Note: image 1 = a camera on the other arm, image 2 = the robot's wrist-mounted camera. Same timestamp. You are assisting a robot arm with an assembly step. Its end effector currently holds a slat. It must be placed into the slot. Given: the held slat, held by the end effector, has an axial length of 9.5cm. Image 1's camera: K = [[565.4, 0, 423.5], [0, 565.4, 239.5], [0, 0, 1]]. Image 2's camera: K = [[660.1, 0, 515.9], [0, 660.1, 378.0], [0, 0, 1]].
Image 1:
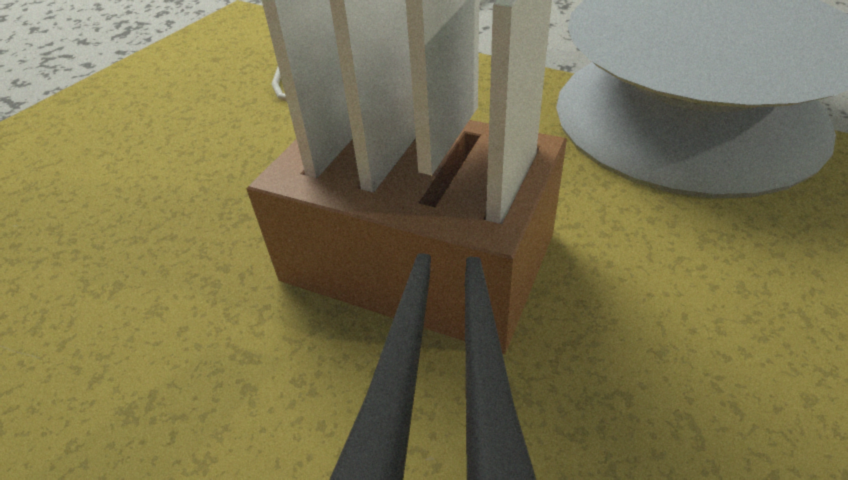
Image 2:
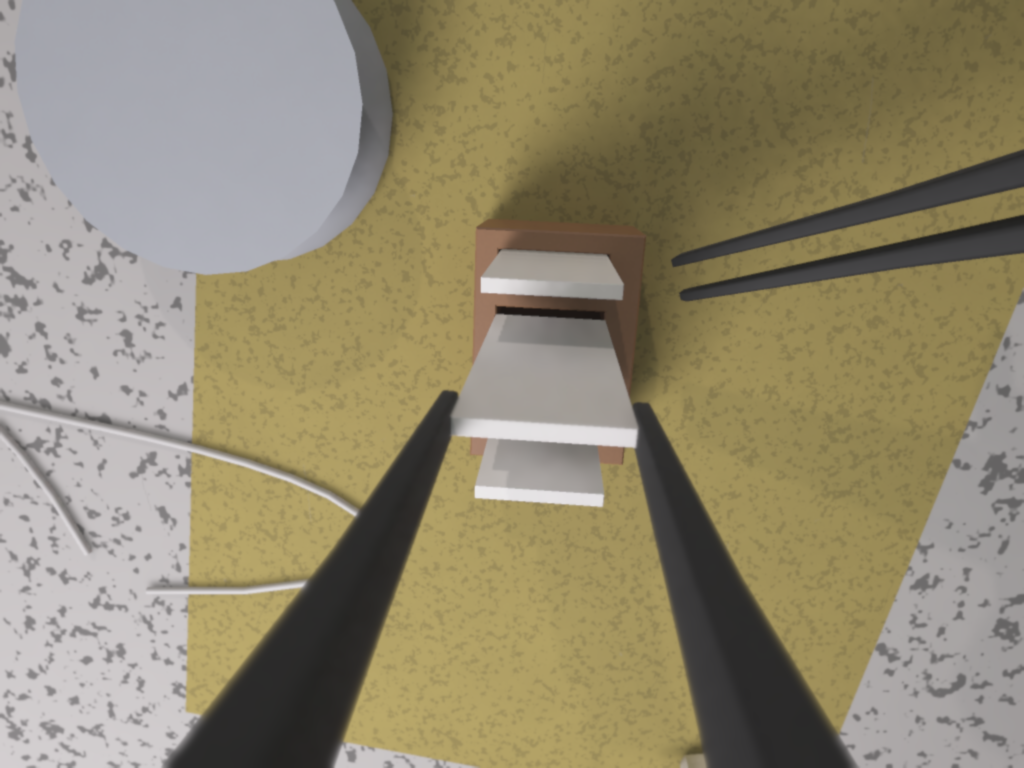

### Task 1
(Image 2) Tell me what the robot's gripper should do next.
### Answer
It's lined up and straight, so guide it straight in.
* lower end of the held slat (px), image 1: (450, 138)
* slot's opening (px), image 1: (451, 166)
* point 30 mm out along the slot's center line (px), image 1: (448, 73)
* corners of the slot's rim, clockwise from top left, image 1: (464, 131), (480, 134), (435, 206), (417, 202)
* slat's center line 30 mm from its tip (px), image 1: (447, 36)
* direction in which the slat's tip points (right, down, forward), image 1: [0.05, 0.72, 0.70]
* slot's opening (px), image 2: (550, 316)
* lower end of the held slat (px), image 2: (550, 323)
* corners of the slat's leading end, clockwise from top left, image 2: (495, 314), (605, 320), (604, 332), (495, 325)
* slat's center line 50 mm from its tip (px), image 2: (547, 366)
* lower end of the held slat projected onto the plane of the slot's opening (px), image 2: (550, 316)
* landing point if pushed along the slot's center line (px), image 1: (450, 166)
